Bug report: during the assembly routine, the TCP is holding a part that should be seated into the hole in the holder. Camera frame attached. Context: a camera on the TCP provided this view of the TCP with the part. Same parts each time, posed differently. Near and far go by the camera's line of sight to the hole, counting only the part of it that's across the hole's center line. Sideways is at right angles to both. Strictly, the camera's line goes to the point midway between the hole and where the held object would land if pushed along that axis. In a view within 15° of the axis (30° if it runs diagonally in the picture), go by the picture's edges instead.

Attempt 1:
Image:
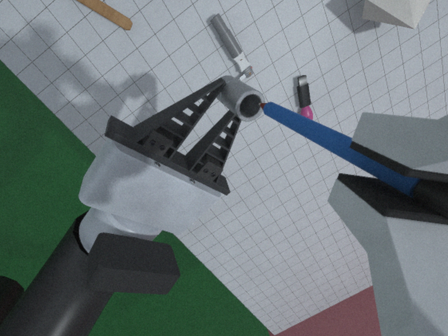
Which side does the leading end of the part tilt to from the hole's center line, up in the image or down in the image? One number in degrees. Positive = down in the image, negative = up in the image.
3
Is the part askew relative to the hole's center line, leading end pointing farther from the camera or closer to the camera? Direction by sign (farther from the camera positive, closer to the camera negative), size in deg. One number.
3
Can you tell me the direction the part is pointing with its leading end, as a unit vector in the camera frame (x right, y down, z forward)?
[-0.25, -0.50, 0.83]

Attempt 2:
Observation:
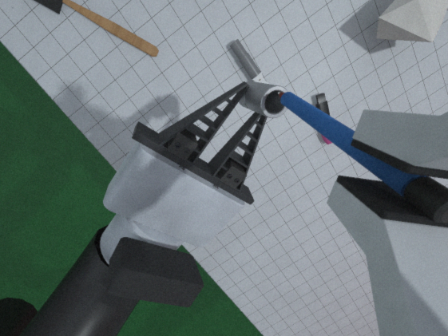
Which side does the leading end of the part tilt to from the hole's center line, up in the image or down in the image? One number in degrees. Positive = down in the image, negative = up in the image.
-9
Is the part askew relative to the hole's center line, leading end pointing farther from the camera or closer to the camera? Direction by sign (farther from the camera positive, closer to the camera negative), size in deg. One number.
4
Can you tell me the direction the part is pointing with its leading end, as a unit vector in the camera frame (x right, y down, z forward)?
[-0.12, -0.56, 0.82]

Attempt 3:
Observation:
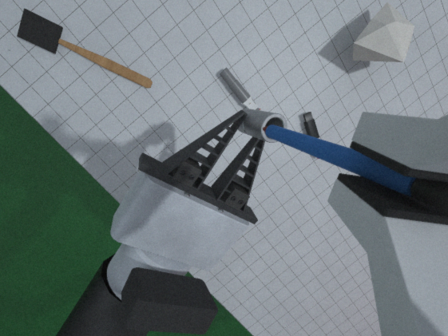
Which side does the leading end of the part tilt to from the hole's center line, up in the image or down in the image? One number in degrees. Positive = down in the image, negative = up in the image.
-2
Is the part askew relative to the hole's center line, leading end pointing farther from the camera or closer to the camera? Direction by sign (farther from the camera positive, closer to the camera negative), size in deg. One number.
4
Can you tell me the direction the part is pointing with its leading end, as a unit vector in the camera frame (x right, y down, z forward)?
[-0.21, -0.37, 0.91]
